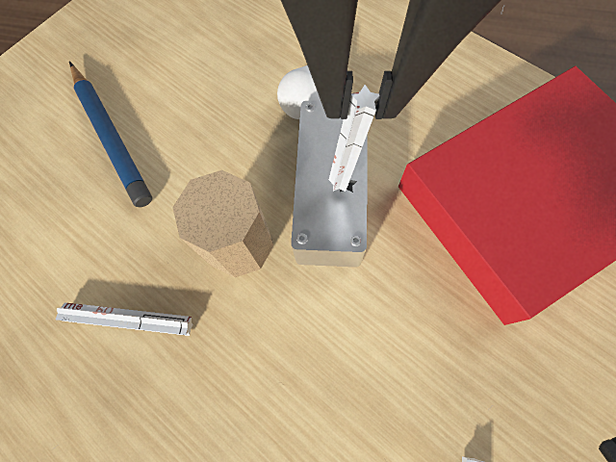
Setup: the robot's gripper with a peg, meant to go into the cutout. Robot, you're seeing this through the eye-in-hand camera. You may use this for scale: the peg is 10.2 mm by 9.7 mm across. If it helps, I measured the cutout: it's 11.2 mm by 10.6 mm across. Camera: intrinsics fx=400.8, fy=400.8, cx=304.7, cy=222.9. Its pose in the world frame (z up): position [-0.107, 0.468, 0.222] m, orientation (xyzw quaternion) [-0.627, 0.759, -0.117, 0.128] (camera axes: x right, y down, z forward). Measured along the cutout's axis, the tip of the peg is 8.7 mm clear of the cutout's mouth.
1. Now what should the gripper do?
Swing the peg's top 5.3° to the left and 2.7° away from the viewer, pivoting on its lower end. Roll it 3.2° clockwise, as seen from its top. Shift the peg 3.9 mm to the right and 4.0 mm away from the viewer. Then push it straight in.

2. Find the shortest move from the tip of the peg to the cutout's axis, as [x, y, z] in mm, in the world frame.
[2.7, -4.9, 0.0]

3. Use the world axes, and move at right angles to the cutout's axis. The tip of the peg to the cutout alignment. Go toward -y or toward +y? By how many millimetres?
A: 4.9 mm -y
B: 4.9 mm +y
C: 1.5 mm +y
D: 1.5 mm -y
A

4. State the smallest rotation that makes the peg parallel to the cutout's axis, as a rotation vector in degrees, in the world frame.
[-4, 4, 0]
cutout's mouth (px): [346, 184]
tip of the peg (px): [338, 183]
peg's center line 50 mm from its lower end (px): [354, 133]
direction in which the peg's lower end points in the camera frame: [-0.04, 0.28, 0.96]
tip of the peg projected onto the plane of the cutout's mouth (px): [338, 190]
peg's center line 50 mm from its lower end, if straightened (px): [343, 126]
